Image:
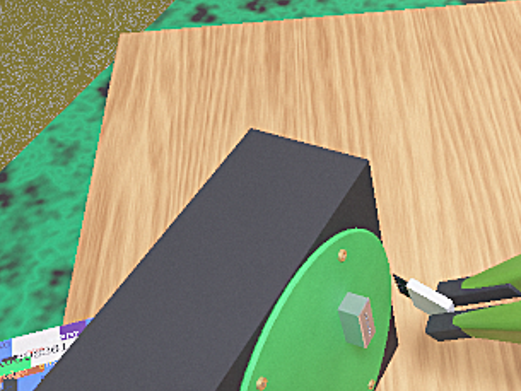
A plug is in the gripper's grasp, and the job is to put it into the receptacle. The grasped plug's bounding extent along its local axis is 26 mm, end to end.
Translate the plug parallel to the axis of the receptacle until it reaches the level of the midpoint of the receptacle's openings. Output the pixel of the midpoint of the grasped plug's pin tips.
(382, 279)
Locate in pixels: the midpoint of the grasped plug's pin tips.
(396, 283)
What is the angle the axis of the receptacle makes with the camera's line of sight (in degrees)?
70
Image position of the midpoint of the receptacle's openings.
(367, 324)
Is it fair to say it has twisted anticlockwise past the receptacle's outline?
Yes
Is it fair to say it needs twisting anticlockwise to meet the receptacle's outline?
No
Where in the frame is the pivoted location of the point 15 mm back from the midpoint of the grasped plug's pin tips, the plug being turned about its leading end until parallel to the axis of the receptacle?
(434, 294)
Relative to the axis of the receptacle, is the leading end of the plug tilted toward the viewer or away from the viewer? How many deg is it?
7 degrees away
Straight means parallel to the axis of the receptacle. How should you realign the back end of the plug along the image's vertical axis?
Tilt it up
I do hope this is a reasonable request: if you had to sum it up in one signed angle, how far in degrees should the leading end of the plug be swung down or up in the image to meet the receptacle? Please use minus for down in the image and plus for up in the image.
-12°
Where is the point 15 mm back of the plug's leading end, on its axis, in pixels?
(429, 301)
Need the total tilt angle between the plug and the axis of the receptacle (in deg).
14
